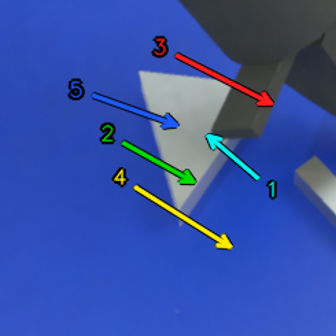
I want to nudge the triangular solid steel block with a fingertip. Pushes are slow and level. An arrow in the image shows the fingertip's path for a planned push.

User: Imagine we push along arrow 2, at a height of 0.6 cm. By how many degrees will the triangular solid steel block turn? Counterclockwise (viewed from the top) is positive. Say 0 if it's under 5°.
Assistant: 27

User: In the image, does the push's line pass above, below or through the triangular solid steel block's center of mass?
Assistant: Below it

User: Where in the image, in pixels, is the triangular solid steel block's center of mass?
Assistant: (195, 129)

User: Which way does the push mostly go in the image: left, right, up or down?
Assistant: right

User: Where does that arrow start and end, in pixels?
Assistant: From (123, 143) to (193, 181)
